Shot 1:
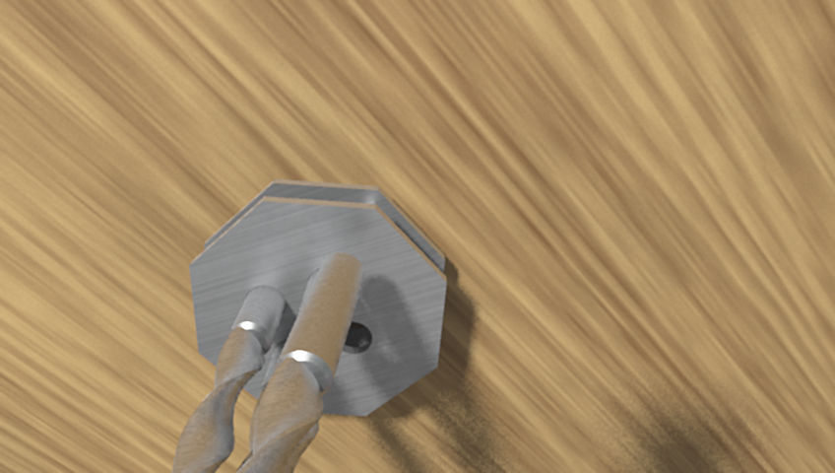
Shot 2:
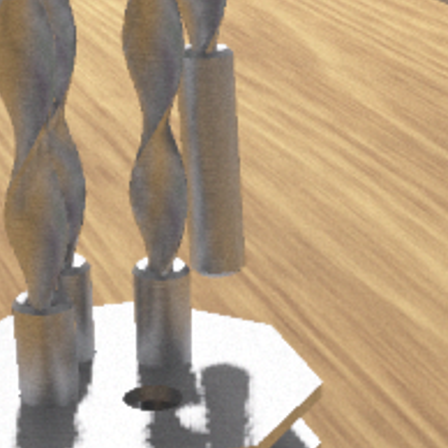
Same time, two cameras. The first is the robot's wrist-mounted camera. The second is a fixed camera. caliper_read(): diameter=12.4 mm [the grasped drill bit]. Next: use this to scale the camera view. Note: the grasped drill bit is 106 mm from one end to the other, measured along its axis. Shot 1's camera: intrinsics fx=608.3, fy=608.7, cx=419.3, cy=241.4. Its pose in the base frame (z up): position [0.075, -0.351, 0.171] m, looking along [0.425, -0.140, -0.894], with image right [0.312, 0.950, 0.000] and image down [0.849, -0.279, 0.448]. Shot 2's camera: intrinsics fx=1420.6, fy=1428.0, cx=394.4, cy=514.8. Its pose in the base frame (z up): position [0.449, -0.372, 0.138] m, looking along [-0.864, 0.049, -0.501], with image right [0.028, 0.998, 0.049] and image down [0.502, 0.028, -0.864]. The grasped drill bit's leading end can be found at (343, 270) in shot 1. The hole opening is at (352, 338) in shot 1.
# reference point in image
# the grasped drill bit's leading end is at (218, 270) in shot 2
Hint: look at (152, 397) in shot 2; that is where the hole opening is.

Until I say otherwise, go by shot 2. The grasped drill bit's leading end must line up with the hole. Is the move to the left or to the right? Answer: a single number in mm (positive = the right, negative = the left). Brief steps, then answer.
Leading end at (218, 270), hole at (152, 397)
Gap along the axis ≈ 16.3 mm
Pushed straight in, it lands at (219, 338)
Its miss has a component of 67.9 px to the right
Scale that way ≈ 4.61 px/mm
Offset = 67.9 / 4.61 = 14.7 mm
=> -14.7

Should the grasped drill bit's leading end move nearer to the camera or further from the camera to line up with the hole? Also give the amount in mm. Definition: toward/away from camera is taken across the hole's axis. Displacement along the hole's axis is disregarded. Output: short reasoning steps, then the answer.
Shot 2: leading end at (218, 270), hole at (152, 397)
Shot 1: leading end at (343, 270), hole at (352, 338)
Let g be the gap along the axis, d the offset away from shot 2's camera, and s the offset to the right in shot 2
s ≈ 14.7 mm
In shot 2 it looks 27.9 mm out along the axis: 0.9 g + 0.43 d - 0.01 s = 27.9
In shot 1 it looks -17.8 mm out along the axis: 0.59 g - 0.66 d - 0.46 s = -17.8
Solving: g = 16.2 mm, d = 31.2 mm
=> nearer, 31.2 mm

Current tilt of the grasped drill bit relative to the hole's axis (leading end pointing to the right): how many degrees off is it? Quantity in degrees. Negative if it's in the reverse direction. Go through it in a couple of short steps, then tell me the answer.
Leading end at (218, 270)
50 mm back along its center line: (202, 35)
If it were straight, that would be at (215, 38)
The difference has a component of 12.1 px to the left
At about 4.89 px/mm, that's 12.1 / 4.89 = 2.5 mm
Its rear end leans asin(2.5 / 50) = 3° that way, so its leading end points to the right
=> 3

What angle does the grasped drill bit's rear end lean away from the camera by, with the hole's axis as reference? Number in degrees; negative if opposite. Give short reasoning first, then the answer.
Leading end at (218, 270)
50 mm back along its center line: (202, 35)
If it were straight, that would be at (215, 38)
The difference has a component of 2.4 px further from the camera
At about 1.06 px/mm, that's 2.4 / 1.06 = 2.3 mm
Its rear end leans asin(2.3 / 50) = 3° that way, so its leading end points nearer to the camera
=> 3
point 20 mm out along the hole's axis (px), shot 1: (346, 377)
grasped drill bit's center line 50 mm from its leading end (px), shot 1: (299, 386)
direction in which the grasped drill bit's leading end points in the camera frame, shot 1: [0.06, -0.43, 0.90]
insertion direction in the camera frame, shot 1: [0.00, -0.45, 0.89]
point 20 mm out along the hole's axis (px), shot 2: (149, 307)
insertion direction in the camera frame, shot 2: [-0.05, 0.86, 0.50]
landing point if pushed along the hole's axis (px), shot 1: (349, 244)

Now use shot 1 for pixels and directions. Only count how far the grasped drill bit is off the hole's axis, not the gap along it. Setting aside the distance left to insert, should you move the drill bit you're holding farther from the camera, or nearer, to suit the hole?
Farther
